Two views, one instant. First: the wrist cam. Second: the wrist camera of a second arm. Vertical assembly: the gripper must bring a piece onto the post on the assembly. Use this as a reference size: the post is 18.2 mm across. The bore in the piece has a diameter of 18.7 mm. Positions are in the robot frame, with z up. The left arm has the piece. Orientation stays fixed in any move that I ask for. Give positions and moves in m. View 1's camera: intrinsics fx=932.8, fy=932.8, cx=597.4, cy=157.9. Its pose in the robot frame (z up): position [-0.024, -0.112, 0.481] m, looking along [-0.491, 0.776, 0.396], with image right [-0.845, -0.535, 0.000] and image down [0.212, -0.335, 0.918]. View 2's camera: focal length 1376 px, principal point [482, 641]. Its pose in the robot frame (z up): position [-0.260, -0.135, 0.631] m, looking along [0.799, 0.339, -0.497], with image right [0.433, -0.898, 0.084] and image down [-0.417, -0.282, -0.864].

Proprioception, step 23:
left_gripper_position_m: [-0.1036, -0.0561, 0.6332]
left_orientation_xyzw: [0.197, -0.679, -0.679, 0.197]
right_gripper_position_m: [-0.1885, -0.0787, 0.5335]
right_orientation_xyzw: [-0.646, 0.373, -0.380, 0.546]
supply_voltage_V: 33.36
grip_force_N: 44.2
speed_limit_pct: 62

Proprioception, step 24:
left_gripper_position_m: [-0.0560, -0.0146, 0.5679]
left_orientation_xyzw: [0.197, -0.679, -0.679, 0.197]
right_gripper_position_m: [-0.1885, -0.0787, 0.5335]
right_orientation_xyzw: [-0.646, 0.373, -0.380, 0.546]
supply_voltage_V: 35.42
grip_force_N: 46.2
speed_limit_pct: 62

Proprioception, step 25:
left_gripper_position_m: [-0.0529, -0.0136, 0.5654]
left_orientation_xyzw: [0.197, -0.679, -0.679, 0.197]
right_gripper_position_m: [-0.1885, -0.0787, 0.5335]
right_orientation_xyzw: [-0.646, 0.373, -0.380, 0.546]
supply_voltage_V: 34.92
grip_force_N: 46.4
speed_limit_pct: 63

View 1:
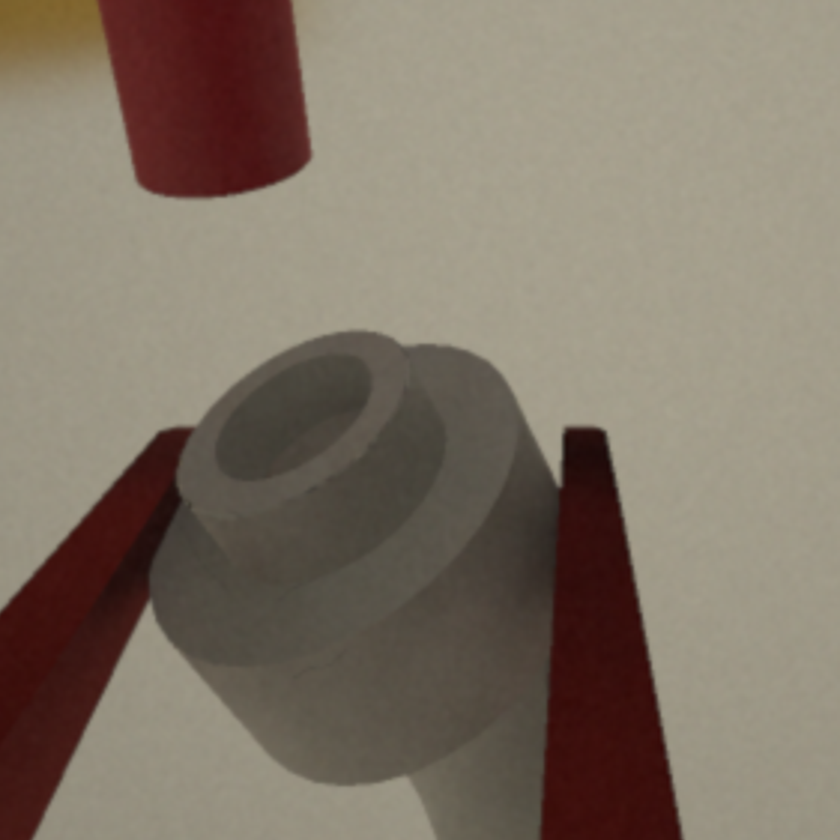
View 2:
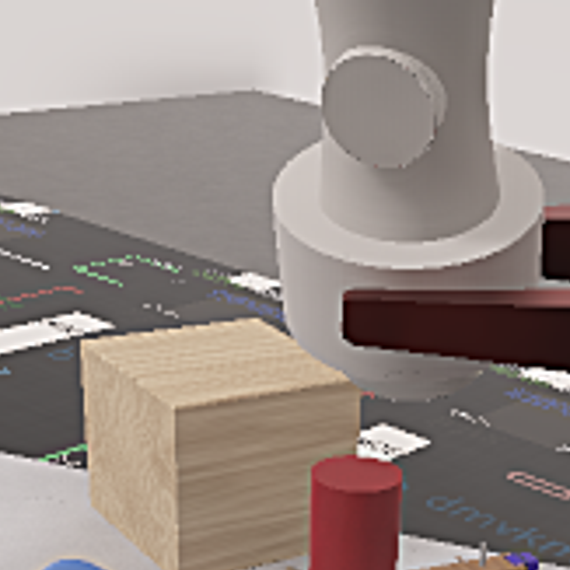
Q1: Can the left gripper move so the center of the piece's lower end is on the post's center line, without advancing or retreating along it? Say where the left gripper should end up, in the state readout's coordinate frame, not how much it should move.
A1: [-0.0520, -0.0025, 0.5654]
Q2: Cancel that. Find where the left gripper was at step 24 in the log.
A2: [-0.0560, -0.0146, 0.5679]
